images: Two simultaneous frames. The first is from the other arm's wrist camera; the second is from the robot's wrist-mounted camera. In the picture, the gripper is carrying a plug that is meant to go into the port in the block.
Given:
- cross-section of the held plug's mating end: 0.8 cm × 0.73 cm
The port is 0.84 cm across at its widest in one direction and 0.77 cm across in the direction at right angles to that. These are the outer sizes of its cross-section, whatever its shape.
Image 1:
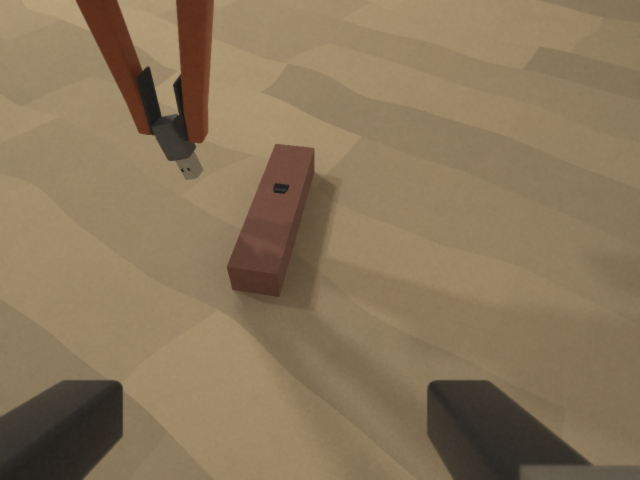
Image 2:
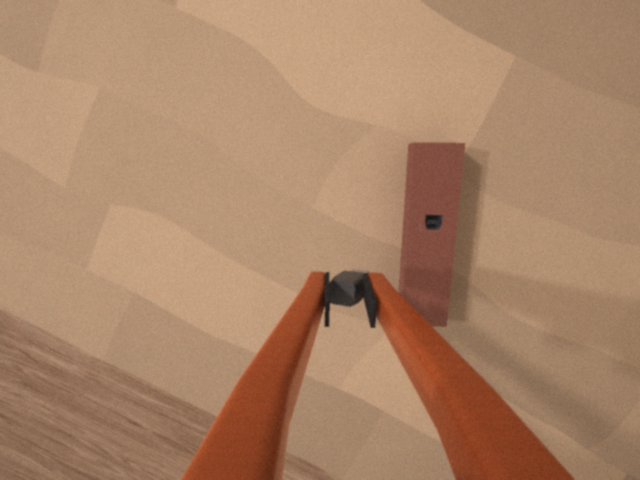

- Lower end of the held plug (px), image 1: [193, 175]
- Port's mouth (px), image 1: [280, 188]
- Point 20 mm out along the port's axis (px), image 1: [278, 159]
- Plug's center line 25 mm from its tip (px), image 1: [169, 129]
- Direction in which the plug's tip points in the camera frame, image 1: [0.27, 0.74, 0.62]
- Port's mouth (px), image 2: [433, 222]
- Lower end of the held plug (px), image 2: [361, 277]
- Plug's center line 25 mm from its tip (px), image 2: [344, 290]
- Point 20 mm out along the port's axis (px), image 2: [443, 229]
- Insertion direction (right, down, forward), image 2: [0.09, -0.22, 0.97]
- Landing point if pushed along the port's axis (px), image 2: [360, 263]
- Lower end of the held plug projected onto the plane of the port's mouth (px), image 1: [203, 209]

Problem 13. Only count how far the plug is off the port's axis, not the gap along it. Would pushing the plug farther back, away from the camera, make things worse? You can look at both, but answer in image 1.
No

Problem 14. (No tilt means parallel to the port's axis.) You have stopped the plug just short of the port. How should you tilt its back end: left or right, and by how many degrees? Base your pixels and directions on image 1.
Right, 13.2°

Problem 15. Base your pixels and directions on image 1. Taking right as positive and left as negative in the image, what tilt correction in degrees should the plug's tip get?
-13.2°

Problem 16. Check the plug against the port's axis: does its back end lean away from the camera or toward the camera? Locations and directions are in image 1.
Away

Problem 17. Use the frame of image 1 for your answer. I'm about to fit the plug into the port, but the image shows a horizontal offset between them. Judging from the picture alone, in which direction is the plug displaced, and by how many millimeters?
Left, 42 mm.

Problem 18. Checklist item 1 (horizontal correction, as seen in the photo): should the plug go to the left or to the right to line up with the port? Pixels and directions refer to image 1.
Right

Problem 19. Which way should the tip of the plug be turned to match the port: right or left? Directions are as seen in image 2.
Left

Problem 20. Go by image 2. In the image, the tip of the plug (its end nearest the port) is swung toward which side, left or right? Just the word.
right
